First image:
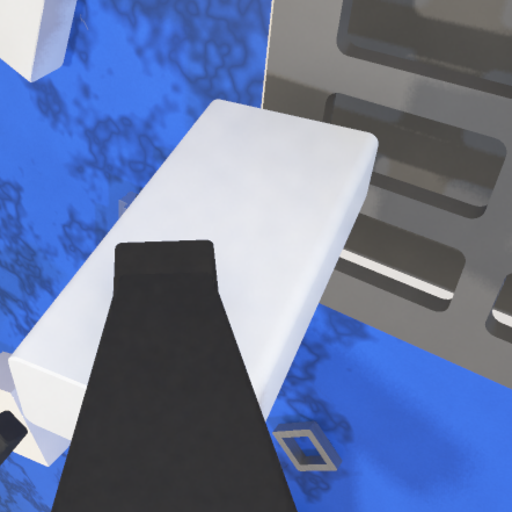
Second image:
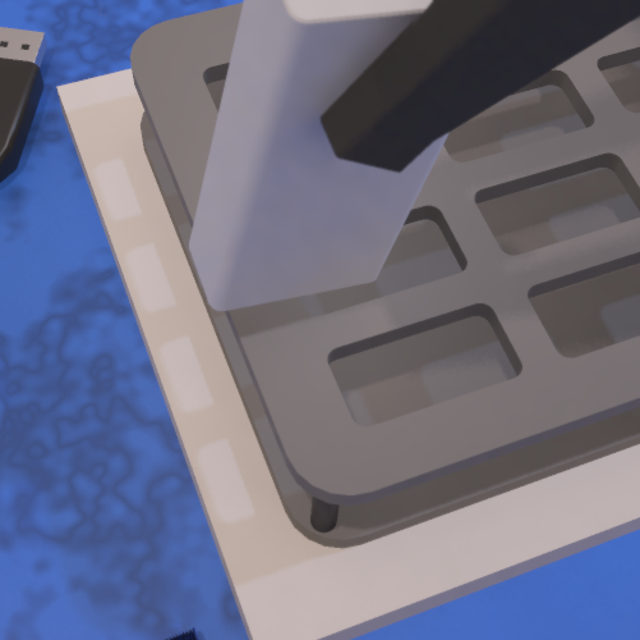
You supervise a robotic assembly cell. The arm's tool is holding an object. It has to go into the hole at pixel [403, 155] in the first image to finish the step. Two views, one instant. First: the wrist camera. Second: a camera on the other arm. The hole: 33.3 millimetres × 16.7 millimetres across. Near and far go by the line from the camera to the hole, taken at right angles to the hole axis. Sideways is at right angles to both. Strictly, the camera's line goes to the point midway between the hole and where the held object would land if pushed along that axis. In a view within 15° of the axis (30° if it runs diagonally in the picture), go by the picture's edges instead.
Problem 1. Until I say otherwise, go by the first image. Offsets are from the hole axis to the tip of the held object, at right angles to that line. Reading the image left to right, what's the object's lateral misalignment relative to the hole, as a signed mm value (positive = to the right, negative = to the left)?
-16.0 mm

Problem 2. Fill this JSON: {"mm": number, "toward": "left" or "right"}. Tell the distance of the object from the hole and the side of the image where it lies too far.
{"mm": 16.0, "toward": "left"}

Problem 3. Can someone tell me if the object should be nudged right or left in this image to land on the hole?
It should be nudged right.

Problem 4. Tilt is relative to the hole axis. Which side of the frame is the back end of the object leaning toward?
Right

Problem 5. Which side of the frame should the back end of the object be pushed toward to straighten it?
Left

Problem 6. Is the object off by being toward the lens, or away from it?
Away from the lens, 9.7 mm.
